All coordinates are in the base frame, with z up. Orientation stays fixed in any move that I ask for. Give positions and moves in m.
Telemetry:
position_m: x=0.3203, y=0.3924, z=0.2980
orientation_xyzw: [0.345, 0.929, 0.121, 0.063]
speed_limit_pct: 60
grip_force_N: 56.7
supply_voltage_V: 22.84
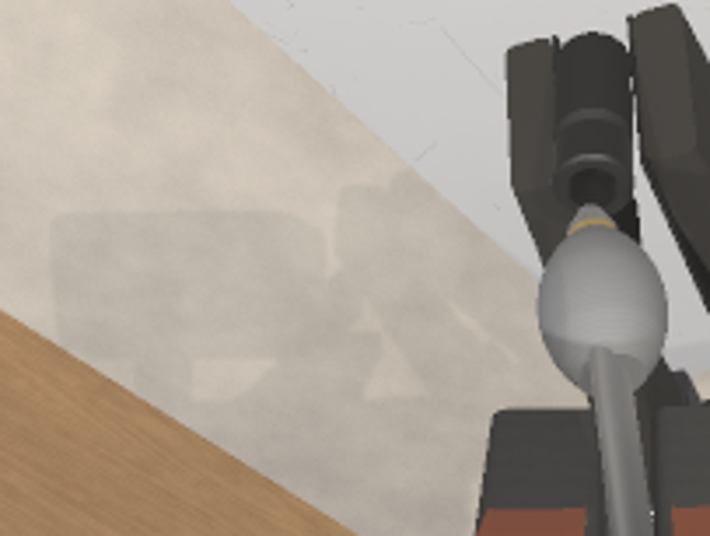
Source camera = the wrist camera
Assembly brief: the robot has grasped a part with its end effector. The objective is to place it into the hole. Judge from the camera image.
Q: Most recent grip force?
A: 56.7 N

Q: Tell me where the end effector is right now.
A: x=0.3203, y=0.3924, z=0.2980

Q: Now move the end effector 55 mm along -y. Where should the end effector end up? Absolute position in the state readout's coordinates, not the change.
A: x=0.3203, y=0.3374, z=0.2980
